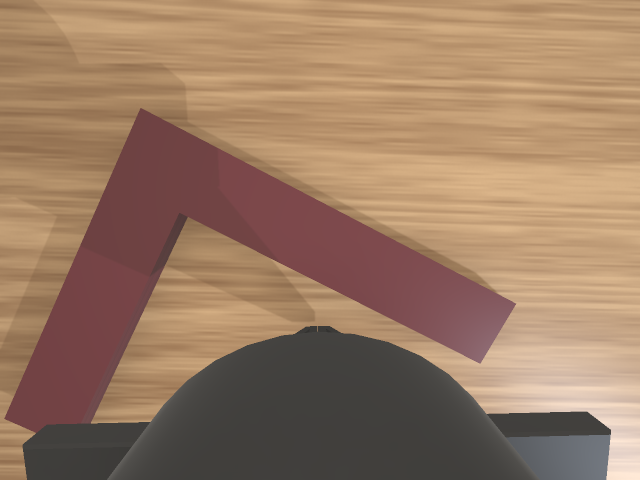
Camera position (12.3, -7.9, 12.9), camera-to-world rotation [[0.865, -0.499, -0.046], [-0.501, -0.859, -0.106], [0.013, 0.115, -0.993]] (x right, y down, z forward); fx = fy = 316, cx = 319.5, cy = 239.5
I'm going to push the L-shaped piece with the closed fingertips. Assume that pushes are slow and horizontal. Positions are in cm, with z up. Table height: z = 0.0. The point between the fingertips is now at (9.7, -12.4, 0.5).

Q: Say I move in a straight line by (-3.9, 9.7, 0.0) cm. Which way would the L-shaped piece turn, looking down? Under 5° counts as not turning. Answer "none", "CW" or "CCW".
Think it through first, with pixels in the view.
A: The push goes from (317, 331) to (103, 170).
In the view, it goes mostly left.
The center of mass is at (229, 270).
The push's line passes through the center of mass.
Pushing left, through the center of mass, slides it with almost no turn.
Answer: none
